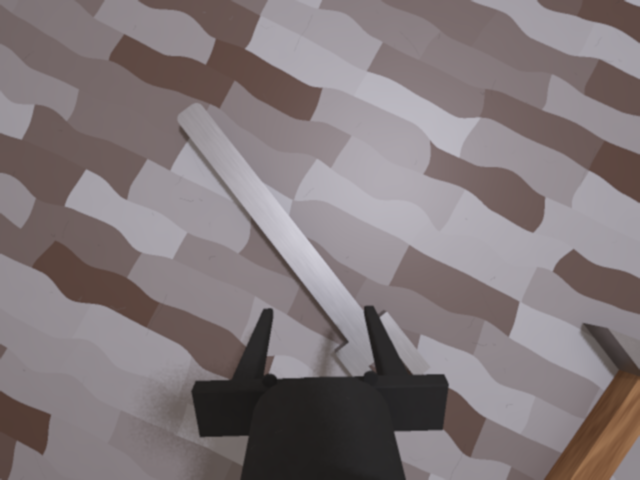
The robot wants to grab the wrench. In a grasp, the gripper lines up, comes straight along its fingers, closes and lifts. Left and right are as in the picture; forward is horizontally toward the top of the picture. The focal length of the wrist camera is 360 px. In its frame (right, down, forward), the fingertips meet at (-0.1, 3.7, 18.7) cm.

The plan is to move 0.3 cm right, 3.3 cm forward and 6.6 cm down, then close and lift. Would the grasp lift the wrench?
No.

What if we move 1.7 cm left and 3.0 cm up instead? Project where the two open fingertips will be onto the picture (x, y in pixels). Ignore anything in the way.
(225, 321) and (333, 318)

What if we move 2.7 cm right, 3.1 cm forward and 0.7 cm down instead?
(325, 253) and (411, 251)

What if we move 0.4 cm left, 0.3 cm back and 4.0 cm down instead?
(274, 309) and (349, 307)
